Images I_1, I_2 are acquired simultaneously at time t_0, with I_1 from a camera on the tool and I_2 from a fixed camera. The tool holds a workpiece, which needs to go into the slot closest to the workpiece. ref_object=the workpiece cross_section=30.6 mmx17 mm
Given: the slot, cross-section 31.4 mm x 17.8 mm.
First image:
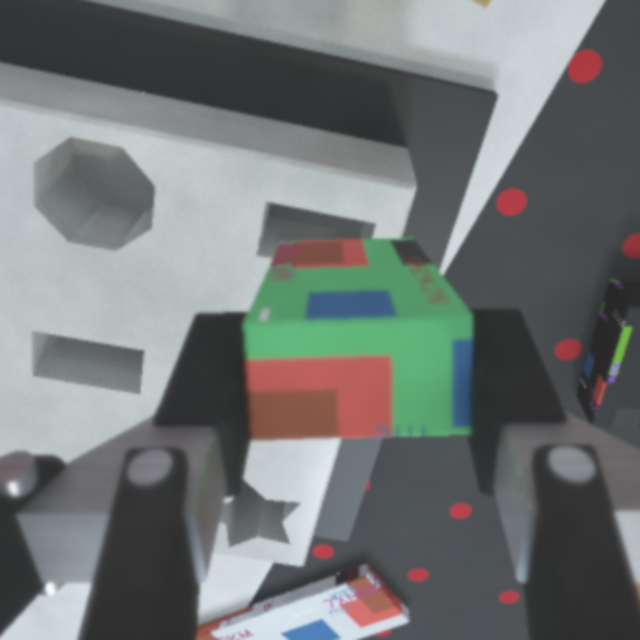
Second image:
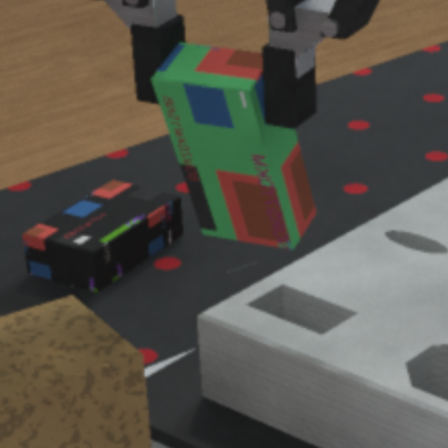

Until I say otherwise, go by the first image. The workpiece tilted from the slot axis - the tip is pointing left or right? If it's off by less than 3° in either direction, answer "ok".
ok

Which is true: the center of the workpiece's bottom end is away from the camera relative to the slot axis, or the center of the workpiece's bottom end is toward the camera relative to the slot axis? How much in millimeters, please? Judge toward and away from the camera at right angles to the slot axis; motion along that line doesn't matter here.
toward, 8 mm

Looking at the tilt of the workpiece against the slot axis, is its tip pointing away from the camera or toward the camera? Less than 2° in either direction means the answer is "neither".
away

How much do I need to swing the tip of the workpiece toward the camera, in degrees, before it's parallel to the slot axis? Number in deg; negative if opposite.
18

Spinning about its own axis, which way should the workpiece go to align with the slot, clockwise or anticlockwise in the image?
It should go clockwise.

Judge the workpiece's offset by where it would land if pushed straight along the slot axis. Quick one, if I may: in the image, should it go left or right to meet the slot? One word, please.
left

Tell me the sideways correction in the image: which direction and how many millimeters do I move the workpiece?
Left, 9 mm
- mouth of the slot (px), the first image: [315, 239]
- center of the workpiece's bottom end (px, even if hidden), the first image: [347, 274]
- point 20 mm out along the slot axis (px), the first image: [311, 277]
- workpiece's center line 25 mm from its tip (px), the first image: [351, 306]
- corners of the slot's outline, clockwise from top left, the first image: [265, 201], [376, 223], [362, 275], [256, 255]
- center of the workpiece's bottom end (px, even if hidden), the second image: [260, 224]
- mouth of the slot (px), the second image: [301, 308]
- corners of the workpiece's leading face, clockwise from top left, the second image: [228, 200], [314, 214], [292, 249], [205, 234]
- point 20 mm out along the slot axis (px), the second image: [300, 251]
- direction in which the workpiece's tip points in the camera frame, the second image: [0.13, 0.67, 0.73]
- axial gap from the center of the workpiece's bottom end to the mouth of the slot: 31 mm
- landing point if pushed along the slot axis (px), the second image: [264, 312]
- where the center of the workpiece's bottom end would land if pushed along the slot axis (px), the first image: [348, 216]

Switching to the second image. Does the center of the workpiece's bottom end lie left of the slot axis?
yes
